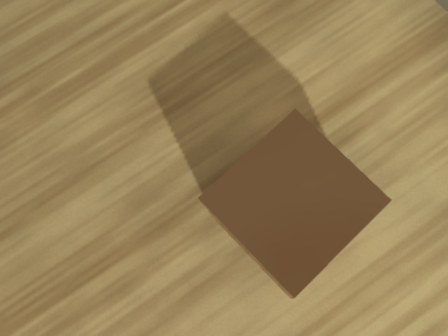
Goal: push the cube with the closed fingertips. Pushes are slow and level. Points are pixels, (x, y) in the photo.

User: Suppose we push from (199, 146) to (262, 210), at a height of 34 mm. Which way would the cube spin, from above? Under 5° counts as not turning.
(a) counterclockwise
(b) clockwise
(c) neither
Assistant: a
